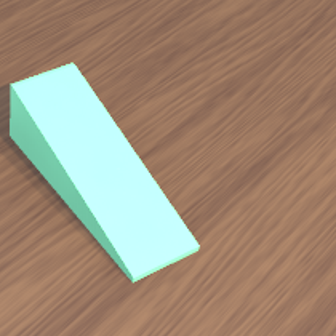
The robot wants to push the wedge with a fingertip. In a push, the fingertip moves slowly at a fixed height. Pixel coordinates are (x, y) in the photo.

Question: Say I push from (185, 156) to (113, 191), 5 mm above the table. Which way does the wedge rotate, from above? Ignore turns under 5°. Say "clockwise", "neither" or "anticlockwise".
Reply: clockwise
